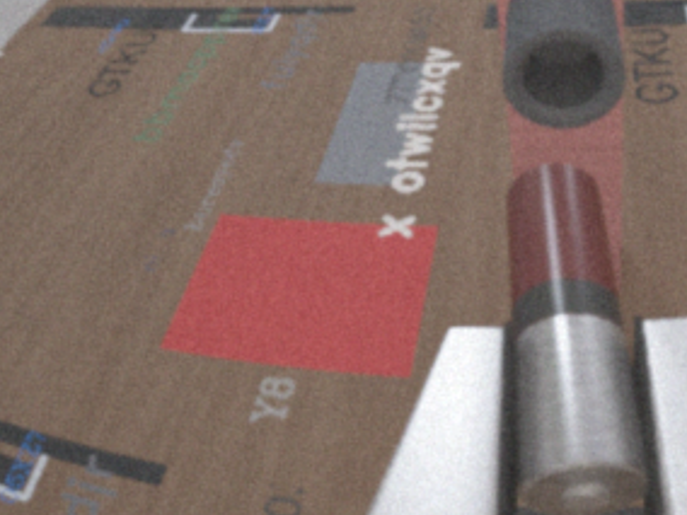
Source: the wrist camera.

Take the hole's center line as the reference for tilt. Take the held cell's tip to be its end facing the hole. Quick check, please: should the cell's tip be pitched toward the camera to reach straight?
Yes
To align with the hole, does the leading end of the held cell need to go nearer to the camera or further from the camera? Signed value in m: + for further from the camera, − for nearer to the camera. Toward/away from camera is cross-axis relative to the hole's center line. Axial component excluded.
-0.0028
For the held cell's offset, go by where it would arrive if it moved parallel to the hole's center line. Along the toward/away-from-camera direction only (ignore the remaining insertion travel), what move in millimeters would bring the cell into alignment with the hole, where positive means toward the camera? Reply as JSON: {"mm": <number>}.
{"mm": 2.8}
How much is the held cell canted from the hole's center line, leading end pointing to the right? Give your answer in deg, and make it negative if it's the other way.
-3
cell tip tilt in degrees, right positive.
-3
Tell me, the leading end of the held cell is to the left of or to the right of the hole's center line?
left
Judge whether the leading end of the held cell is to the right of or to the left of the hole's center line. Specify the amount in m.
left, 0.0024 m
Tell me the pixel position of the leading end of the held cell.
[553, 197]
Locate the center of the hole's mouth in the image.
[564, 81]
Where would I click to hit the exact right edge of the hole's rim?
[605, 79]
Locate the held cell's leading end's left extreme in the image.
[506, 200]
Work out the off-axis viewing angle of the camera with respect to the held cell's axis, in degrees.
42 degrees
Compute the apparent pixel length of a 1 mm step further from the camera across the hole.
4.6
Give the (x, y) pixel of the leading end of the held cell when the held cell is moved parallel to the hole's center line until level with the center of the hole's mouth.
[550, 94]
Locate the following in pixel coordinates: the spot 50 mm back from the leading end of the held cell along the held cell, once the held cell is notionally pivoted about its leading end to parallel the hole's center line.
[559, 500]
